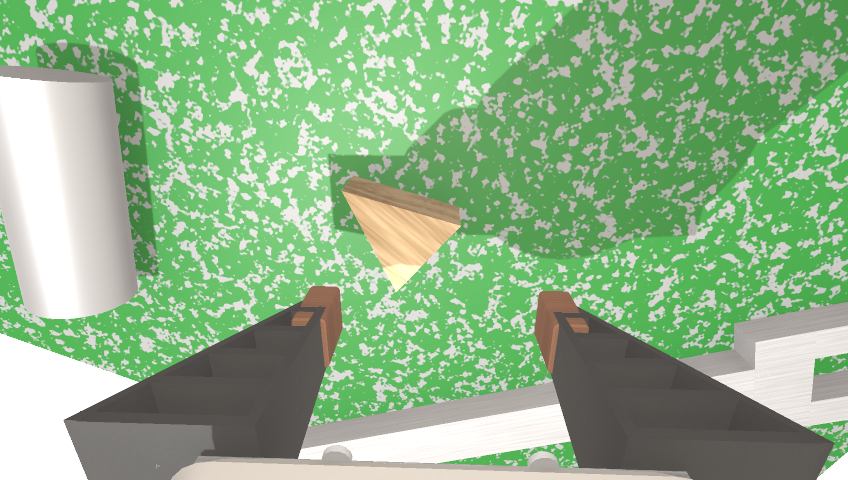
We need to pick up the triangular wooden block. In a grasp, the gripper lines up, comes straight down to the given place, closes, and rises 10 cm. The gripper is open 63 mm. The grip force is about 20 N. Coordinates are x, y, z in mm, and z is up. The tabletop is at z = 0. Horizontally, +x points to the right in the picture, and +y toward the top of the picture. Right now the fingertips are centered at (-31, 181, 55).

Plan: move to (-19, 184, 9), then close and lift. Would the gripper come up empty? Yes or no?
Yes
